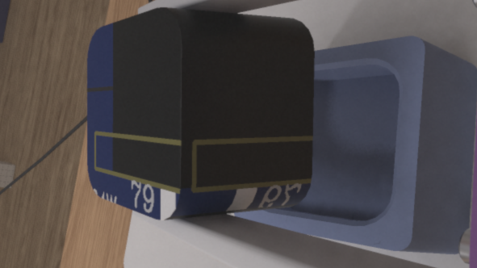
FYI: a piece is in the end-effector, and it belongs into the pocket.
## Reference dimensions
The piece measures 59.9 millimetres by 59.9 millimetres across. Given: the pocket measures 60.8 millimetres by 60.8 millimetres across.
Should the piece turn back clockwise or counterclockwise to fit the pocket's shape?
counterclockwise
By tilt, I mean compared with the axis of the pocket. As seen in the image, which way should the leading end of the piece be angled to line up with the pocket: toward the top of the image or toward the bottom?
bottom
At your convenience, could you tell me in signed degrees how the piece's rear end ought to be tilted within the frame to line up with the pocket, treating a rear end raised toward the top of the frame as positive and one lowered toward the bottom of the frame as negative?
+11°
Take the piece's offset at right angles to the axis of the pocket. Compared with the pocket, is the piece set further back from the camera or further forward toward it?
Further forward
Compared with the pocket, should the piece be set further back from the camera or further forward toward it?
Further back
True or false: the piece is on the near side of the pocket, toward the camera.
True
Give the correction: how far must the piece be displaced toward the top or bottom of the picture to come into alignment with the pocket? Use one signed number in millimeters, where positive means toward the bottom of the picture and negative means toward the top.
+3.8 mm
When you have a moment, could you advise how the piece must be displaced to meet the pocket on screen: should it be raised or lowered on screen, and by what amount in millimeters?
Lowered, 3.8 mm
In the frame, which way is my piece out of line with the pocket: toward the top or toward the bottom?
top
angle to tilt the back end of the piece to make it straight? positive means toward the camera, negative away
+6°
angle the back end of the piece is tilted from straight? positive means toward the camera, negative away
-6°
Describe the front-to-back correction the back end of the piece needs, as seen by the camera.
Leaning toward the camera
